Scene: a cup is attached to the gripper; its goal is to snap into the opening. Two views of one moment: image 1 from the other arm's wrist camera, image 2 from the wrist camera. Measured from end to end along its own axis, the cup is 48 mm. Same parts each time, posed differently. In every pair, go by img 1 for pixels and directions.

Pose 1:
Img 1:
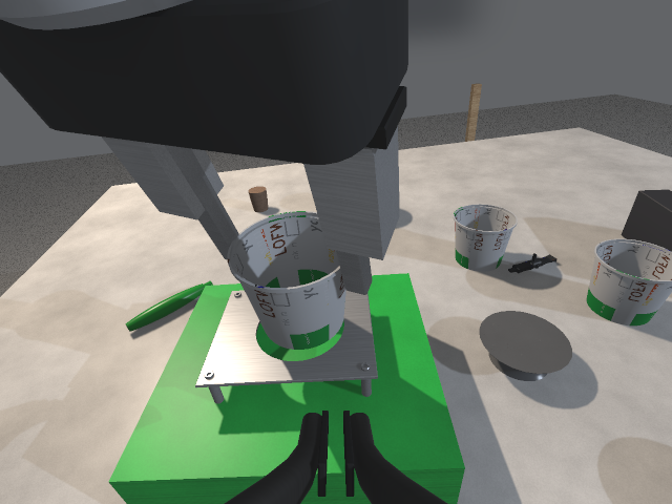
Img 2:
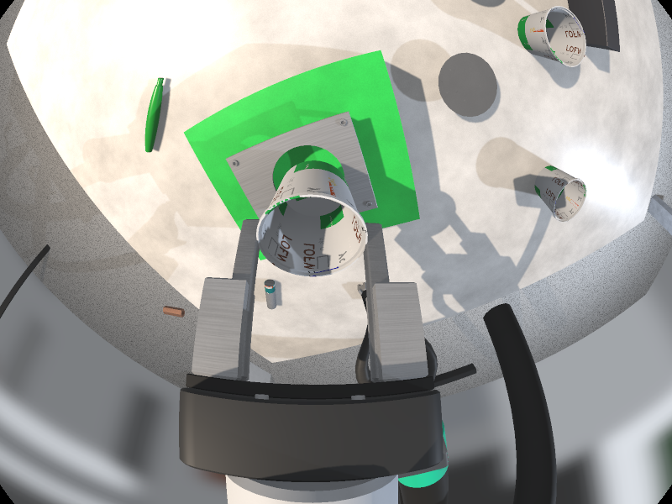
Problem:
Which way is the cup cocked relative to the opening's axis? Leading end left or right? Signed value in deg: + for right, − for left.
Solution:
1
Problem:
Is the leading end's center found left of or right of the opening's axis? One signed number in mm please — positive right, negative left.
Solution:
2.9
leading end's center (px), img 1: [303, 315]
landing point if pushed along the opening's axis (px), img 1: [306, 330]

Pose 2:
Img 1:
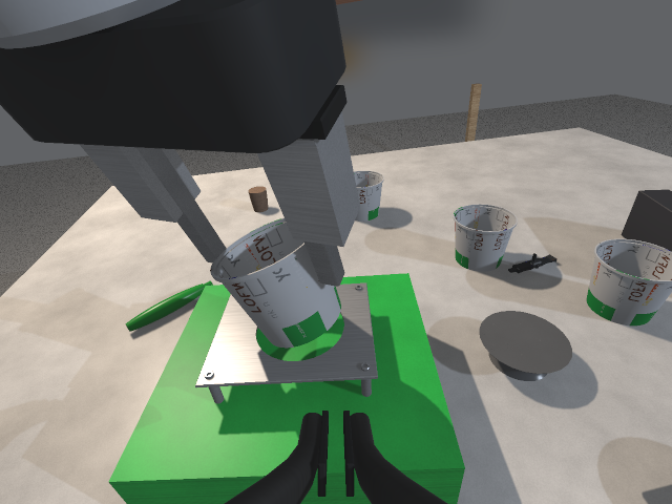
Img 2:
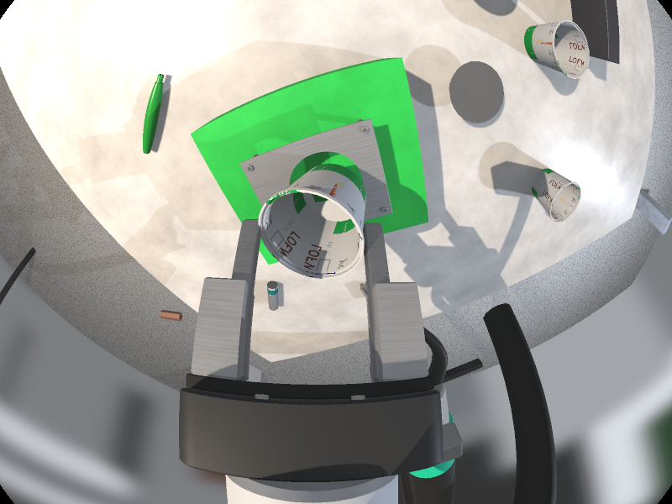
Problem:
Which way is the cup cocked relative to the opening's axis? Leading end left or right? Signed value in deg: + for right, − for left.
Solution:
16
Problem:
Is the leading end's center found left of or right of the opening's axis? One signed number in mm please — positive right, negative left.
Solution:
2.8
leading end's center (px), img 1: [303, 317]
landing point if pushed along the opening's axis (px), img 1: [305, 329]

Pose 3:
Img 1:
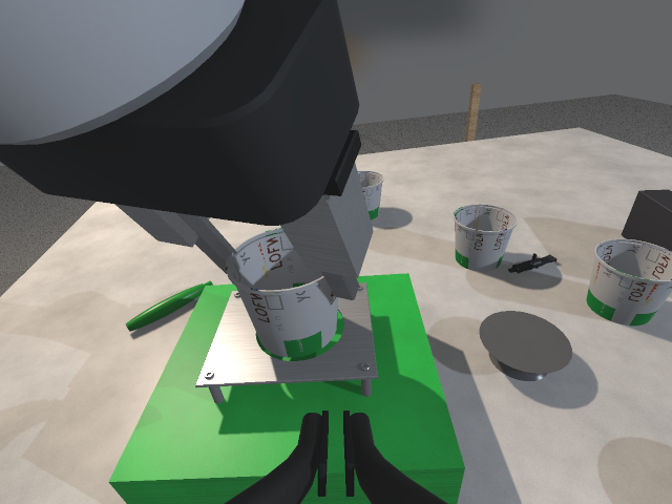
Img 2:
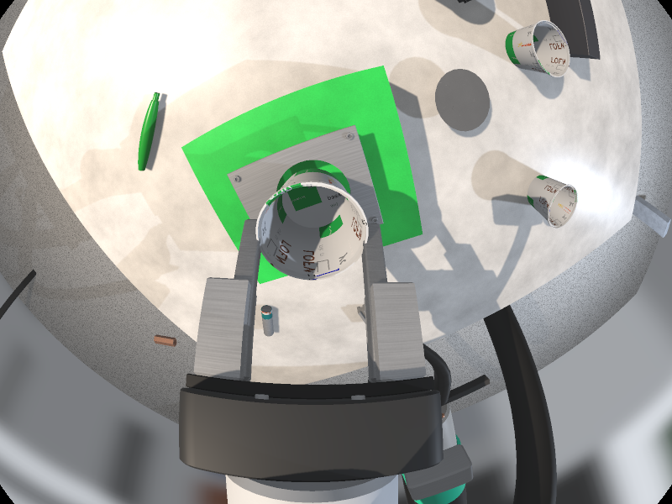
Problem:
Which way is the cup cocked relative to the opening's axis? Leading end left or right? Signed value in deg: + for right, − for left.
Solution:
0
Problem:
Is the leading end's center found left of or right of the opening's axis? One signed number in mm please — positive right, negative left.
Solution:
-1.2
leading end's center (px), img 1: [298, 326]
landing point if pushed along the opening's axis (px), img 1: [298, 328]

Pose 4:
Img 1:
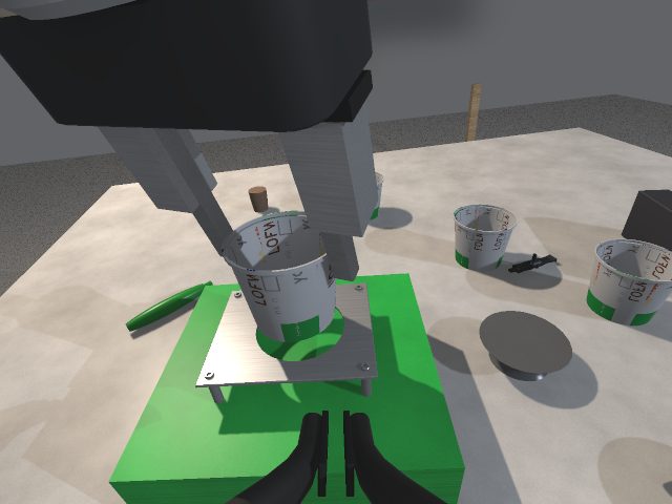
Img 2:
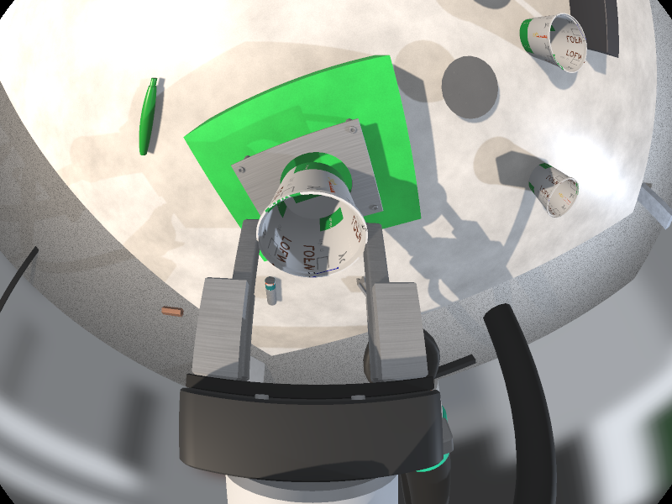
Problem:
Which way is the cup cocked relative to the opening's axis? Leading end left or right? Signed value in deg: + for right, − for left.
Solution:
0
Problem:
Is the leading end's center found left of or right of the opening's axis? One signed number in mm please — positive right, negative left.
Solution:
-1.1
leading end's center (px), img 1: [295, 312]
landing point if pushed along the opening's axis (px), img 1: [298, 325]

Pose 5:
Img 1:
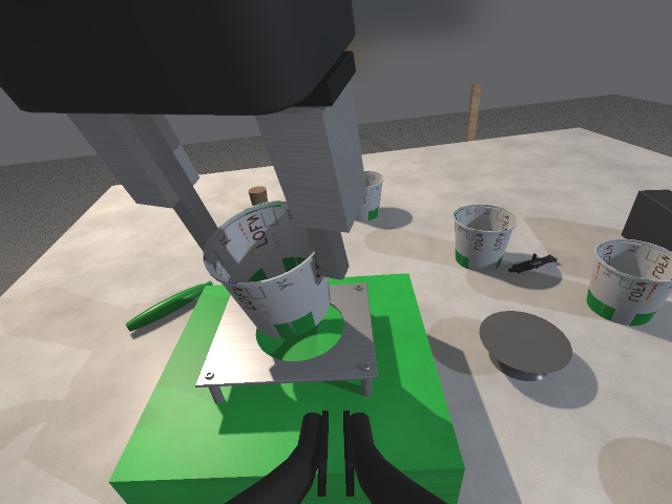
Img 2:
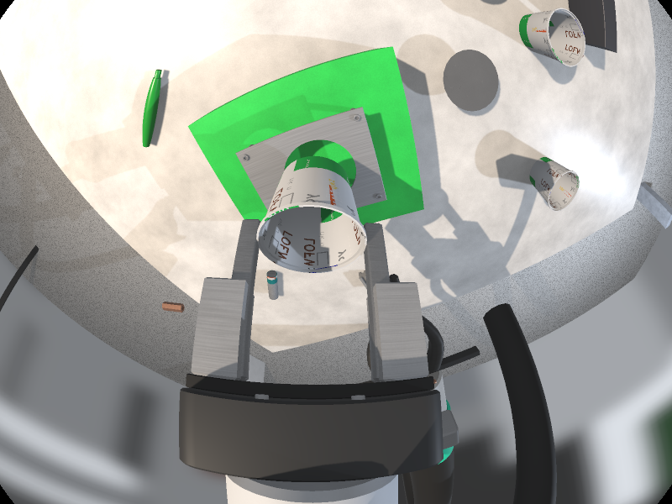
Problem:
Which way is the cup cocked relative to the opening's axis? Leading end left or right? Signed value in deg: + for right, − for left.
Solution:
7
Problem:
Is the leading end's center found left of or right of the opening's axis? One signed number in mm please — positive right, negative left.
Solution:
-2.8
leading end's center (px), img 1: [290, 303]
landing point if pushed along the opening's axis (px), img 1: [294, 324]

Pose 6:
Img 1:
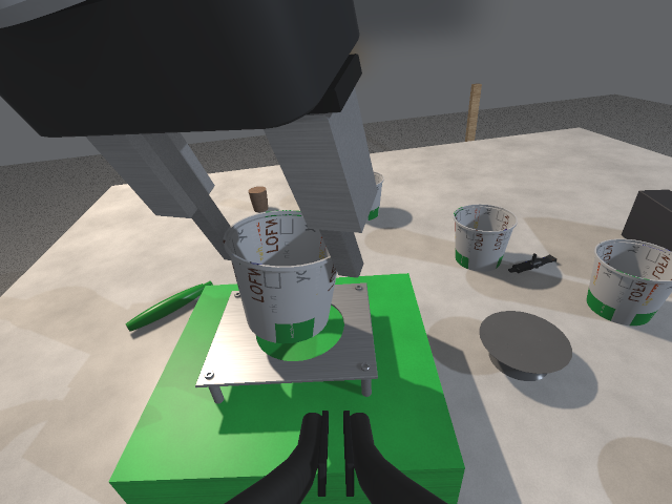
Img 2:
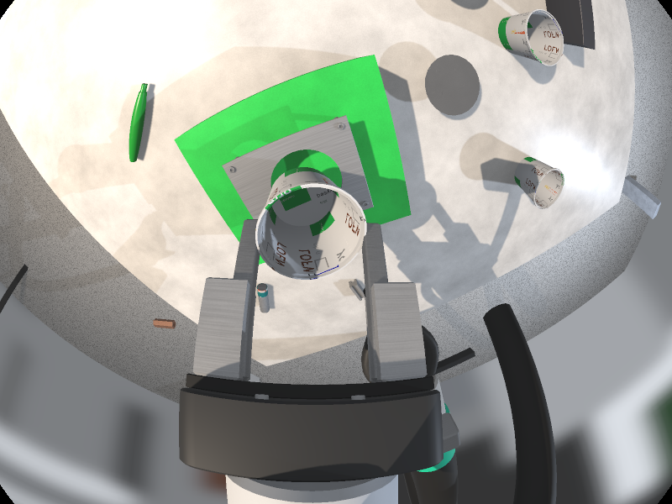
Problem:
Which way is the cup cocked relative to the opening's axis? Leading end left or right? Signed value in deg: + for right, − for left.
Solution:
-7
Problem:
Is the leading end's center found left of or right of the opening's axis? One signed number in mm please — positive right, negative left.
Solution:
-5.2
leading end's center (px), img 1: [288, 314]
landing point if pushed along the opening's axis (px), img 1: [291, 331]
